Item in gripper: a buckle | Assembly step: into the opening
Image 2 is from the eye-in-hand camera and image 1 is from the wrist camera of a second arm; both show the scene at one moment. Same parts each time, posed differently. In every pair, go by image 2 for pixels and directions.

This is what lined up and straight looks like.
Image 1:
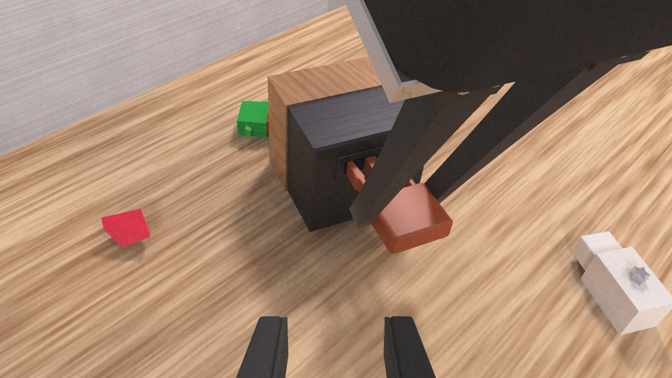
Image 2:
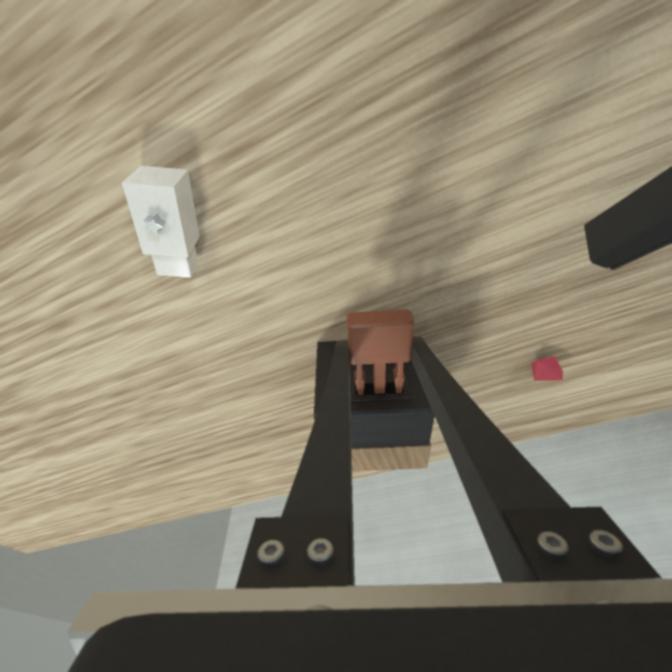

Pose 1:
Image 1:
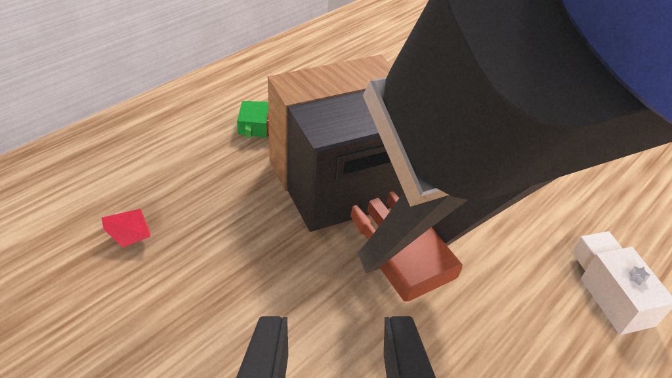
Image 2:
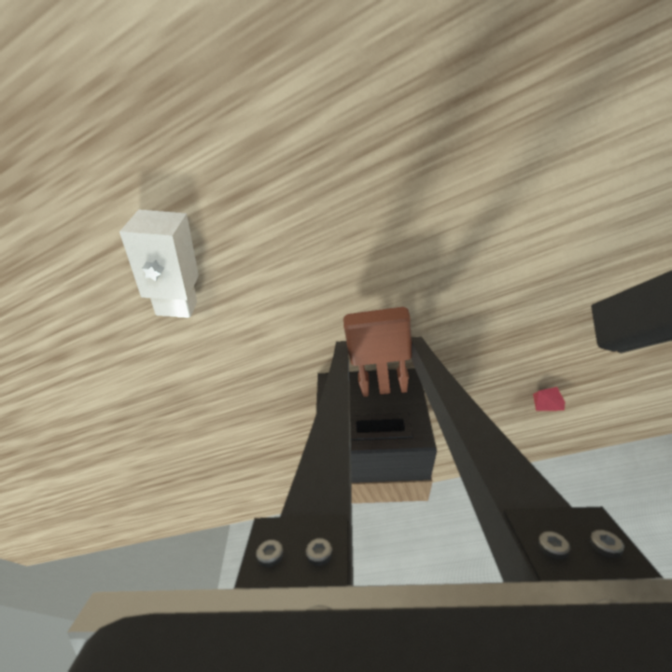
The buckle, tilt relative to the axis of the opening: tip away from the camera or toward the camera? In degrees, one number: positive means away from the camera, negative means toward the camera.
-1
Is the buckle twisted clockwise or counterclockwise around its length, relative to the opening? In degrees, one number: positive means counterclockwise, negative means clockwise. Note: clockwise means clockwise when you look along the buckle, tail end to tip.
0
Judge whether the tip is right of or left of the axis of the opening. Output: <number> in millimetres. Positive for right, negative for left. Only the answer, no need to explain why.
1.6
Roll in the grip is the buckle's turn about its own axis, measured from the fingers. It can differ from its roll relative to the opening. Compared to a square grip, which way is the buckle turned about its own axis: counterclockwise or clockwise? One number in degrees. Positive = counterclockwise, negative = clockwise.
0

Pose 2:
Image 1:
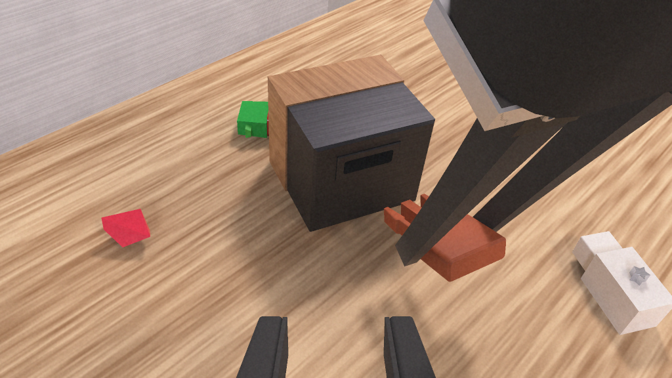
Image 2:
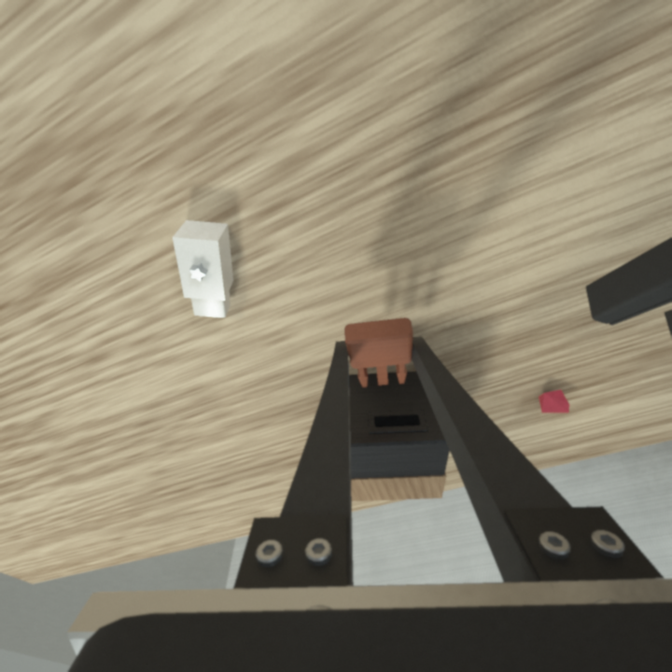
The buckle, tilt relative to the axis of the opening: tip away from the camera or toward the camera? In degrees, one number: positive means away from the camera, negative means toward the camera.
19
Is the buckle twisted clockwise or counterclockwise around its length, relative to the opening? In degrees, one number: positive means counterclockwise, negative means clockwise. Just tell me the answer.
0
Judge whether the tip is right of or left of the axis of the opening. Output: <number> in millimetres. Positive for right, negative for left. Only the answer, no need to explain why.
-7.7
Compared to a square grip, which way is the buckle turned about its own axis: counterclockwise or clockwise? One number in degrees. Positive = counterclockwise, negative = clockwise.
1
